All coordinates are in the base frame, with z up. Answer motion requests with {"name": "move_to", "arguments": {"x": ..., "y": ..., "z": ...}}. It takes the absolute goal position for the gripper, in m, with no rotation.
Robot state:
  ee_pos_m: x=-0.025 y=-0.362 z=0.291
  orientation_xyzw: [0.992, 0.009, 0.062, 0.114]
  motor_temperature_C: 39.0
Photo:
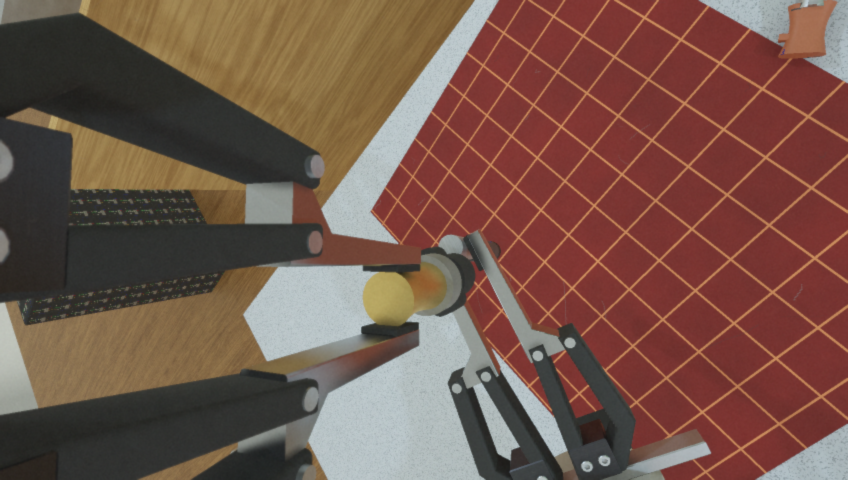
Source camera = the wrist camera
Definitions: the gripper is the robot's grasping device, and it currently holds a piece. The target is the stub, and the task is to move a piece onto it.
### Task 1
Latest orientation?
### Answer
[0.992, 0.009, 0.062, 0.114]
